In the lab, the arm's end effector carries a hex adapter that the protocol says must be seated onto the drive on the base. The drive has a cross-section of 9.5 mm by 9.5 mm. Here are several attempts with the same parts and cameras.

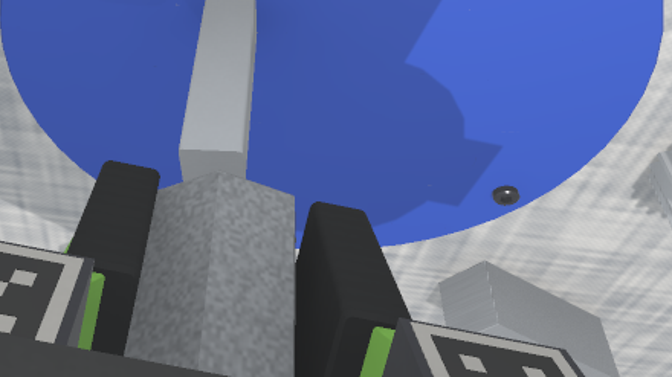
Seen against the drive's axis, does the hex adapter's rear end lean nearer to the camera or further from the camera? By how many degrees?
2° further
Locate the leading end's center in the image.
[226, 213]

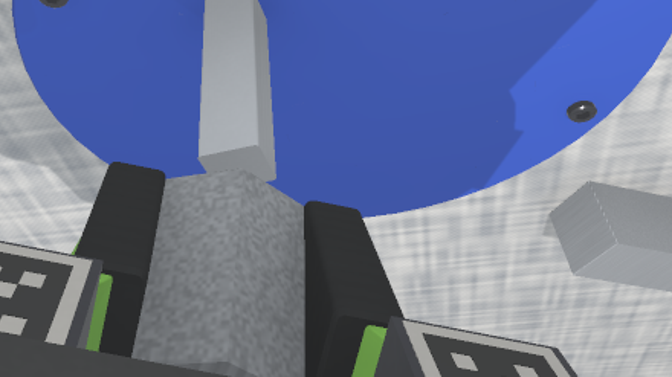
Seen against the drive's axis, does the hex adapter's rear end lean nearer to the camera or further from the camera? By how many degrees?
4° nearer
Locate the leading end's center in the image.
[227, 213]

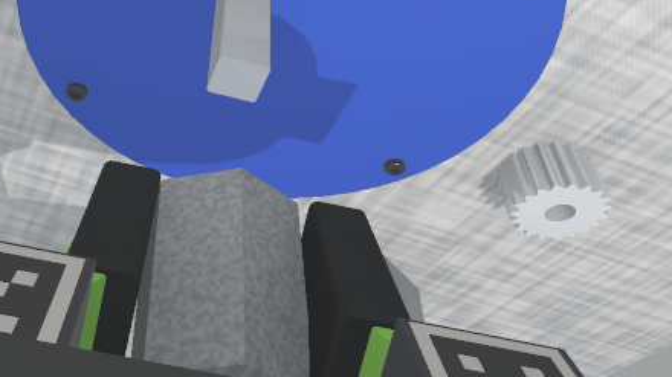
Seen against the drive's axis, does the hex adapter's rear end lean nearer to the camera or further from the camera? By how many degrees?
1° further
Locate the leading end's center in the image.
[220, 212]

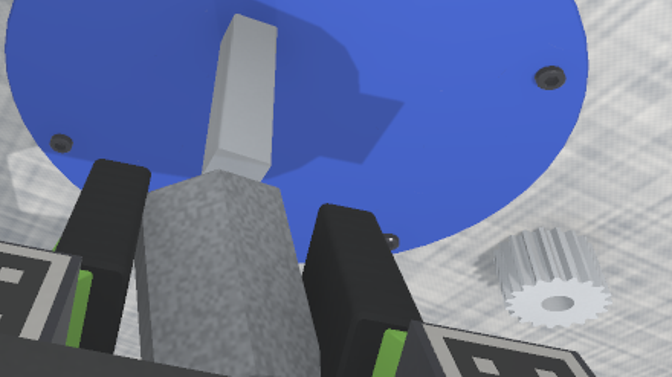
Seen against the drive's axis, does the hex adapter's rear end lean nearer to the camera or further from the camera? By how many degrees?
6° further
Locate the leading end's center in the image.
[204, 210]

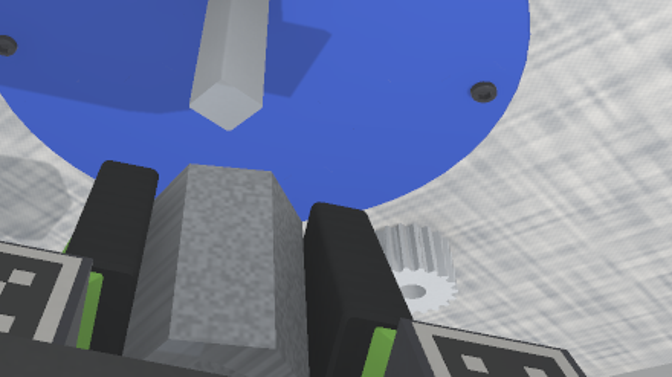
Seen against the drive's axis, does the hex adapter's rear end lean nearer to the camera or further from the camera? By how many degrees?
6° nearer
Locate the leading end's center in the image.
[224, 213]

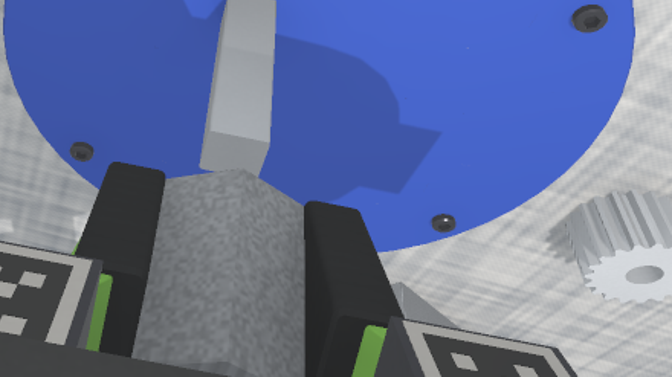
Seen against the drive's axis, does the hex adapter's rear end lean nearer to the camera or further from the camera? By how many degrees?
0°
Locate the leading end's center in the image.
[227, 213]

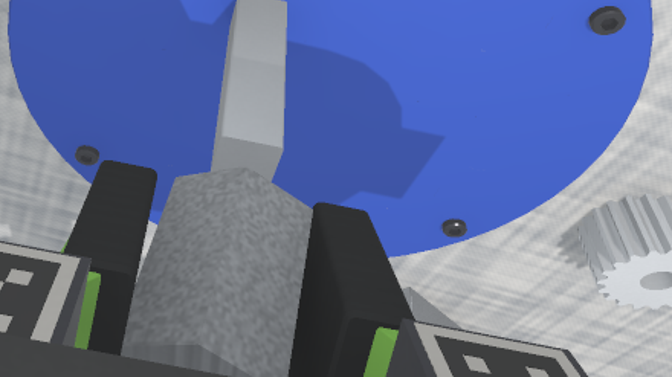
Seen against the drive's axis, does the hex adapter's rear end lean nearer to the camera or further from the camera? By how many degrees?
3° nearer
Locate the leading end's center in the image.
[240, 216]

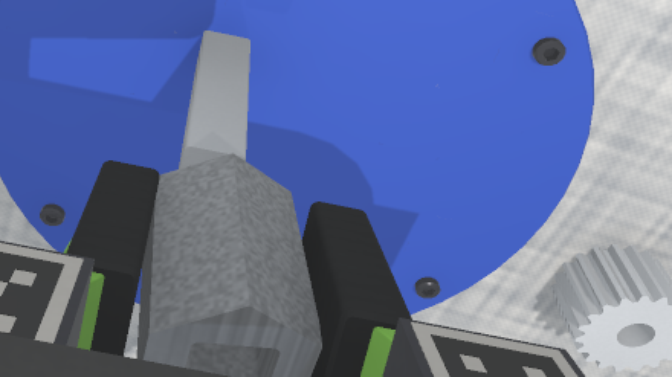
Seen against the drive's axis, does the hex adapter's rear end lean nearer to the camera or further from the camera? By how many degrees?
1° nearer
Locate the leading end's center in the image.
[216, 212]
